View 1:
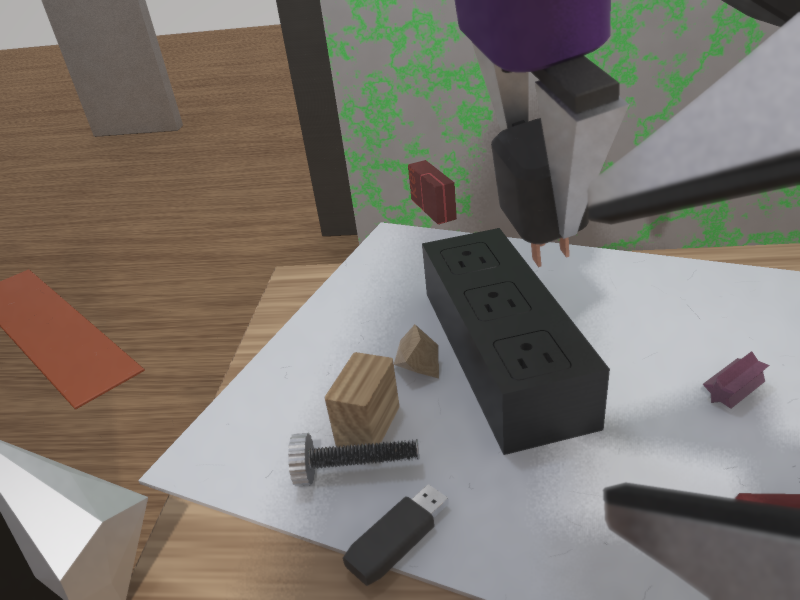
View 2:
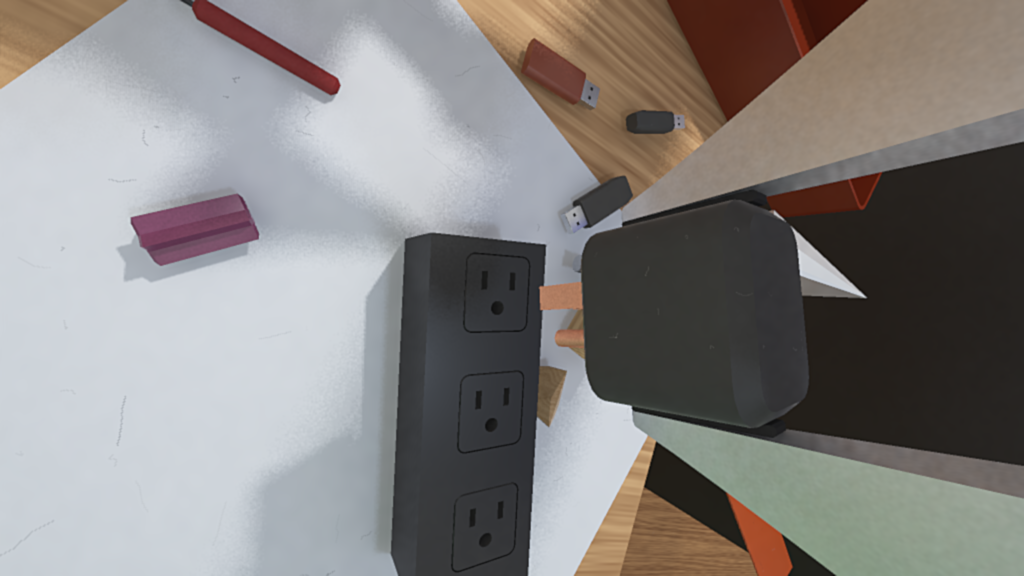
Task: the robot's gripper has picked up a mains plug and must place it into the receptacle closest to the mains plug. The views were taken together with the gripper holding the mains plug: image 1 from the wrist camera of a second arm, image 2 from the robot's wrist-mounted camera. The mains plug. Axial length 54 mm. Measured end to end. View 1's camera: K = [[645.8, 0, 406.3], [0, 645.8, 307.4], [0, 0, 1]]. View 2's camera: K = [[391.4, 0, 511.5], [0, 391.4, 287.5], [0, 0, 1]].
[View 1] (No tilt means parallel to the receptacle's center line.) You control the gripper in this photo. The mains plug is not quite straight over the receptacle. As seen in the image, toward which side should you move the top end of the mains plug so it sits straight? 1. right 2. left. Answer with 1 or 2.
1
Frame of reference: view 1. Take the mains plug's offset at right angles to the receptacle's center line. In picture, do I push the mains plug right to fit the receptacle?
No
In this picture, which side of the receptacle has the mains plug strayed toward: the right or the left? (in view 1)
It has strayed toward the right.
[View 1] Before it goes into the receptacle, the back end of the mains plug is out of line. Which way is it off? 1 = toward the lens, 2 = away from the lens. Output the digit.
1
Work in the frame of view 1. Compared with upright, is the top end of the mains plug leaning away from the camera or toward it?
toward
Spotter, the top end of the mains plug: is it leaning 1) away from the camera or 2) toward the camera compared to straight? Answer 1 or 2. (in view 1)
2
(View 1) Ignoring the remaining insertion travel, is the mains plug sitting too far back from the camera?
Yes.
